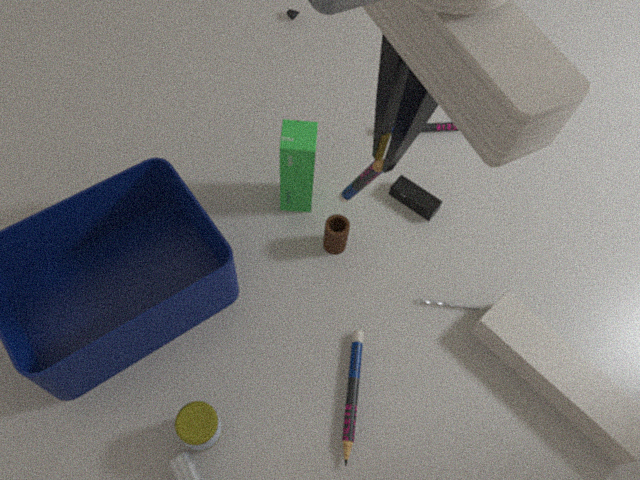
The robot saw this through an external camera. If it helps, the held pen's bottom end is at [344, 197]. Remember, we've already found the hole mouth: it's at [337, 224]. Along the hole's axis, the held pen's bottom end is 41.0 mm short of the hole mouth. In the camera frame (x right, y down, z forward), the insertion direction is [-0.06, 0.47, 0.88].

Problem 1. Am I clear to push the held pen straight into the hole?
Not yet. Swing the held pen's top 12 degrees to the left and 19 degrees further from the camera, pivoting on its leading end. Then guide it straight in.
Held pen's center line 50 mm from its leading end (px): [361, 181]
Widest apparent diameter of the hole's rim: 18 px
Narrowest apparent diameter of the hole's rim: 15 px
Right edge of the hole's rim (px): [346, 226]
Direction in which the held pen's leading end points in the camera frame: [-0.22, 0.13, 0.97]
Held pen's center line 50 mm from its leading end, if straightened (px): [350, 157]
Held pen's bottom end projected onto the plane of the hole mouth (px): [339, 223]
